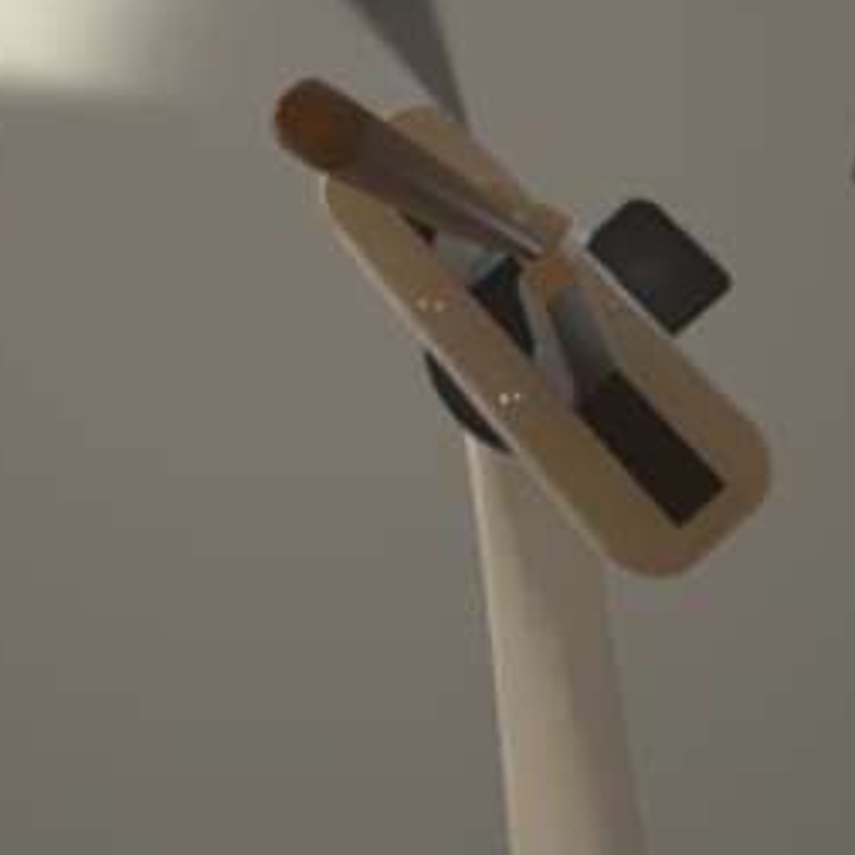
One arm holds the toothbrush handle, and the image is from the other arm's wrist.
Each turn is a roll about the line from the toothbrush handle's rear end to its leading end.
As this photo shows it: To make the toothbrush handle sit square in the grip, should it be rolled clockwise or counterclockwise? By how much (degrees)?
clockwise, 14°
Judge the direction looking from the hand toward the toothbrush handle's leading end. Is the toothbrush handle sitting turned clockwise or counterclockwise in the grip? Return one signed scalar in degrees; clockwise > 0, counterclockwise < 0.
+14
